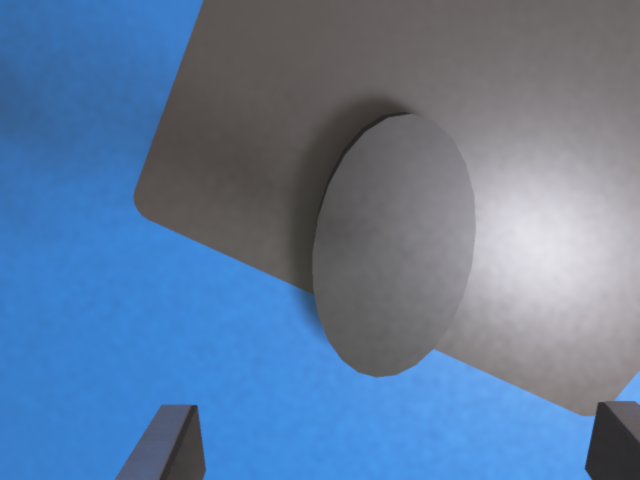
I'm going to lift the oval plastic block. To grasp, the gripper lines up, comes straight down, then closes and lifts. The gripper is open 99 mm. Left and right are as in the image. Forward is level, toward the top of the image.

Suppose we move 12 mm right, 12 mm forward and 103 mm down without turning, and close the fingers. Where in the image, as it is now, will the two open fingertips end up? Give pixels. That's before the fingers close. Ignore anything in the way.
(285, 255) and (499, 252)

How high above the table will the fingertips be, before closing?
15 mm

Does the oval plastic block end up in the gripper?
Yes
